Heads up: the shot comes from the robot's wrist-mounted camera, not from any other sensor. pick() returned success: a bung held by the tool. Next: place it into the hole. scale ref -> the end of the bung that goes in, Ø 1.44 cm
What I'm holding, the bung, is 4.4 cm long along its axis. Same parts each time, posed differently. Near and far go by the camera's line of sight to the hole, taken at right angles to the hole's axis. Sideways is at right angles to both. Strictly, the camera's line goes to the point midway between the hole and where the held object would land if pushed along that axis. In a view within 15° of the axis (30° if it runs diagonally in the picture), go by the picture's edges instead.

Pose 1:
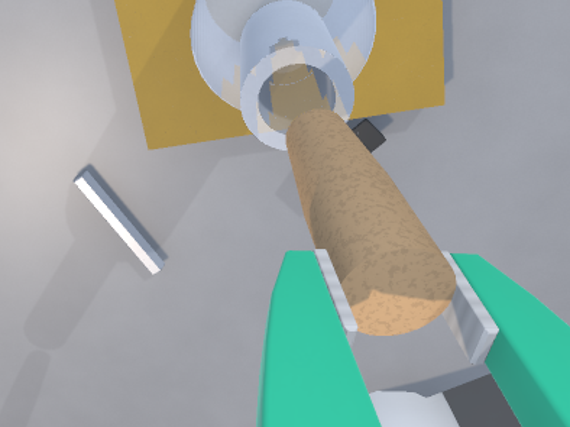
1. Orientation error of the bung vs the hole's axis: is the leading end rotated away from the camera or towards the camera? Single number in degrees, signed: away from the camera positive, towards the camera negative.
-9
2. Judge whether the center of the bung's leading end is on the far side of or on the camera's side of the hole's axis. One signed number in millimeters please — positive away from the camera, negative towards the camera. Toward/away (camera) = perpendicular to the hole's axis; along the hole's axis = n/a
3.8
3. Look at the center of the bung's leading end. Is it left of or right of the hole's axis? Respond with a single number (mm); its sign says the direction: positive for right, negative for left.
1.8
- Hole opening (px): (296, 100)
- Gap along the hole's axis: 10.8 mm

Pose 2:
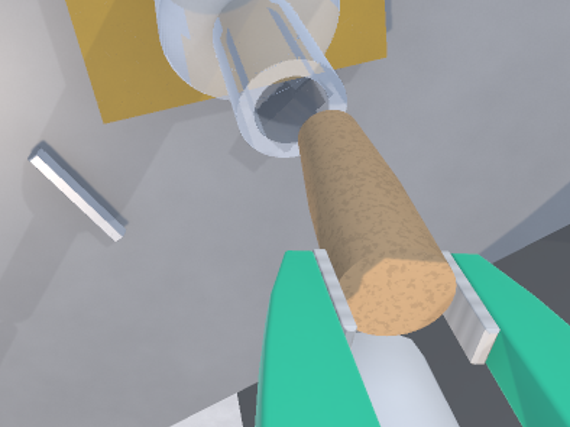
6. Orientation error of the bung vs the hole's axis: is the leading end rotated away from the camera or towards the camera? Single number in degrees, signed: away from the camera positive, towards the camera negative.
2
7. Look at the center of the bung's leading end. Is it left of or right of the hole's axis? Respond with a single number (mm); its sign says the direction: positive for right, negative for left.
3.9
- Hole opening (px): (291, 110)
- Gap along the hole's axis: 12.2 mm

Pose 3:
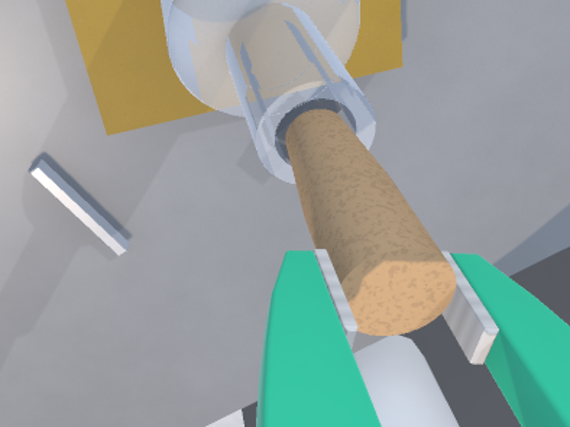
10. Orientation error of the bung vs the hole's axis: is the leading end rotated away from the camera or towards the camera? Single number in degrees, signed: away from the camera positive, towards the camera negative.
0
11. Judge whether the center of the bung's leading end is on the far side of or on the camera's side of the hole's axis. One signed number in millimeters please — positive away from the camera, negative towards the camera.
0.0
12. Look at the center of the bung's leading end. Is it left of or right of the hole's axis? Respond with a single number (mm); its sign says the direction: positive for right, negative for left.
0.0
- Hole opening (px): (315, 135)
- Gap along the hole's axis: 0.1 mm

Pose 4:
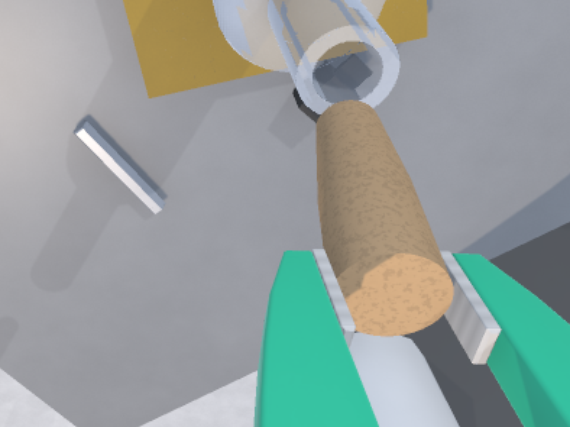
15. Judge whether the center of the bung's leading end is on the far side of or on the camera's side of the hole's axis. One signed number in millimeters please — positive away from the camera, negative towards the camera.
-5.2
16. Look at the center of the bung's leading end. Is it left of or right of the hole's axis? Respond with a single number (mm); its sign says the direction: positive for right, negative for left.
-4.8
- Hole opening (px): (347, 73)
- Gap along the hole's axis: 27.5 mm

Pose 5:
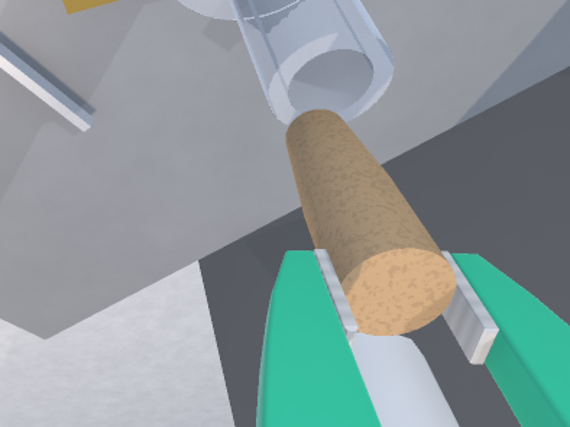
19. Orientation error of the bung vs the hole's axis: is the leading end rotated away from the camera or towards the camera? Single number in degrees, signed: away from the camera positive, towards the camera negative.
17
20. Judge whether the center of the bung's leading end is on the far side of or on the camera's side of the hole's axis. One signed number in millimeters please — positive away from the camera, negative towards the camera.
9.0
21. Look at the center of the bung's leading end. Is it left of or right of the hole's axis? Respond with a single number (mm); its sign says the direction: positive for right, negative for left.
-6.0
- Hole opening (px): (330, 84)
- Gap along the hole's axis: 1.7 mm
